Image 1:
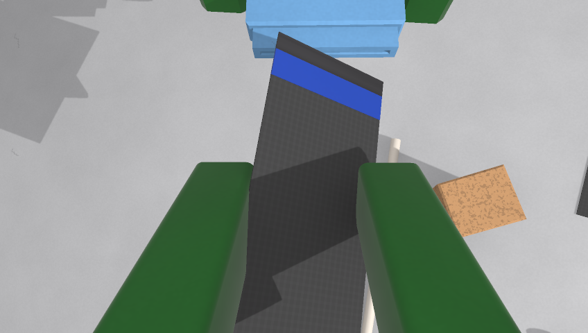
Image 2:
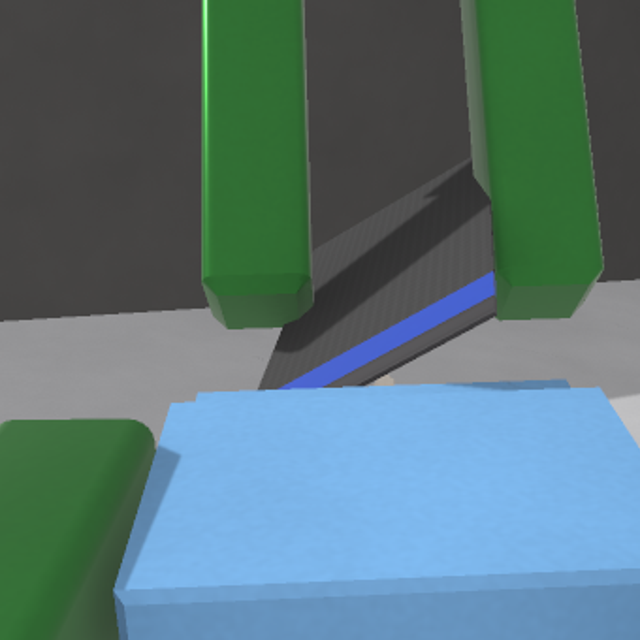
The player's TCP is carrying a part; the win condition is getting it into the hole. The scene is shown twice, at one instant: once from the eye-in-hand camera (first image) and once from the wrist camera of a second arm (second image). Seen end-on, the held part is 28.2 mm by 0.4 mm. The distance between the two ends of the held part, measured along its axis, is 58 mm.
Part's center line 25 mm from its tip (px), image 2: (379, 287)
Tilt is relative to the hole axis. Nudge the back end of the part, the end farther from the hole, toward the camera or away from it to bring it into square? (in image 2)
Away from it
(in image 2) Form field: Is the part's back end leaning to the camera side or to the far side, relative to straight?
The back end leans 3.1° to the camera side.
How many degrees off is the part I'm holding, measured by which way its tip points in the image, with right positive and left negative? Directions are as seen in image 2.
-8.2°
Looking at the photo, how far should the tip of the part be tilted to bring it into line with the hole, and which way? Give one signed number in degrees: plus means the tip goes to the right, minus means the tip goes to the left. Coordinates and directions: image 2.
8.2°
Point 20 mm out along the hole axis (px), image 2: (371, 334)
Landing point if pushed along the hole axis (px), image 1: (334, 49)
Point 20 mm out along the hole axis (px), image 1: (325, 136)
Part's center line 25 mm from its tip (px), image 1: (320, 164)
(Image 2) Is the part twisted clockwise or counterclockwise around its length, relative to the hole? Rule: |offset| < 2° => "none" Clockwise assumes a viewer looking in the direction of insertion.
Clockwise
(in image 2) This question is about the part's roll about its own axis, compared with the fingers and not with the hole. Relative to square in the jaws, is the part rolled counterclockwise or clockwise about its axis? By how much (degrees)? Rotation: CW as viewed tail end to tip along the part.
31.5° clockwise
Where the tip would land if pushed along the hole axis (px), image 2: (359, 396)
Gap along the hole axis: 2 mm
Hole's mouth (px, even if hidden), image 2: (383, 409)
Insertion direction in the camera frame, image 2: [0.04, 0.39, -0.92]
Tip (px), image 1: (334, 58)
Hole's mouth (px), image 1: (324, 52)
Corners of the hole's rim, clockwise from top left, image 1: (262, 52), (387, 51), (387, 53), (262, 54)
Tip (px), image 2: (358, 387)
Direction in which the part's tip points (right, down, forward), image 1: [0.15, -0.94, 0.30]
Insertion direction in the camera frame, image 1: [0.01, -0.97, 0.24]
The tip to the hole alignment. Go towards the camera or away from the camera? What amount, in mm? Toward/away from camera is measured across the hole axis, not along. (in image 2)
2 mm away
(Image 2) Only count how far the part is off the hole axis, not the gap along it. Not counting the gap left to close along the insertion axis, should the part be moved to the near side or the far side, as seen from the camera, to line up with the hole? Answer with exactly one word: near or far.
far
